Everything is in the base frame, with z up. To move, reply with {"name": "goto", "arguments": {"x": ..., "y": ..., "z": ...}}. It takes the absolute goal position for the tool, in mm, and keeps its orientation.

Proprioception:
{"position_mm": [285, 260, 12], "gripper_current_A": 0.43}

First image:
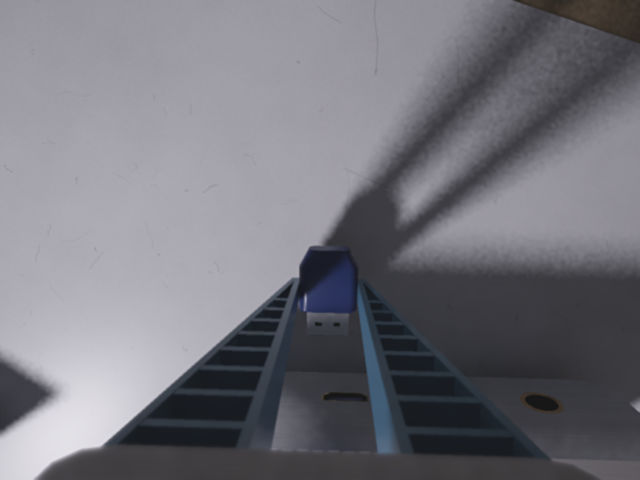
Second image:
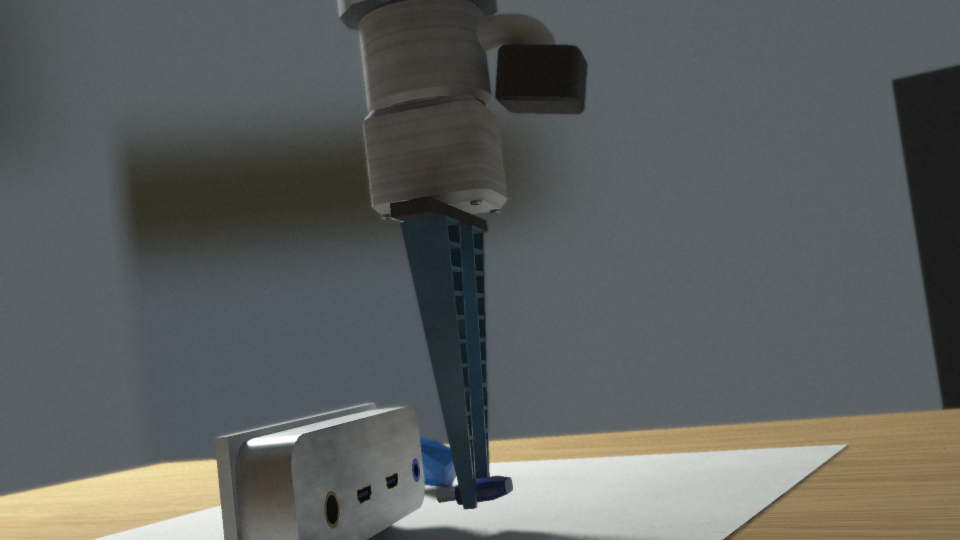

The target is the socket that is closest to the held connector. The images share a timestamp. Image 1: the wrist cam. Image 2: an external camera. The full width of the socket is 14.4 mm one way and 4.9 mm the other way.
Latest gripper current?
0.43 A

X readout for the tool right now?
285
